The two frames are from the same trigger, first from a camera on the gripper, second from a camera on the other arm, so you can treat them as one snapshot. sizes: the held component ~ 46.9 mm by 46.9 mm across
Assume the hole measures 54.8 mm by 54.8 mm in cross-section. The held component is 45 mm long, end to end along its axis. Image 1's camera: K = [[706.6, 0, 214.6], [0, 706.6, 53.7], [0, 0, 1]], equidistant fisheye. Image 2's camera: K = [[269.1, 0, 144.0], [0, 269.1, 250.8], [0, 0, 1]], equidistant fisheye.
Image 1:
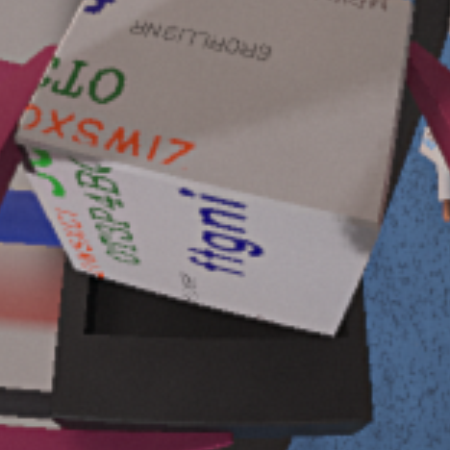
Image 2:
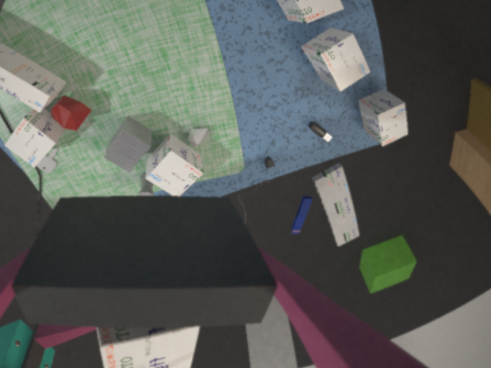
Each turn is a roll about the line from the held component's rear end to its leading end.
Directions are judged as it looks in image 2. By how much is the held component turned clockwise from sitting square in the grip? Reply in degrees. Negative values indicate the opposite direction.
-15.4

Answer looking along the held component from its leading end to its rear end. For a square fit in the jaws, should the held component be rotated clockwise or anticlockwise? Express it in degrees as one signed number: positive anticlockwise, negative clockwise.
-15.4

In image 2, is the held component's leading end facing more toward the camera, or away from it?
toward
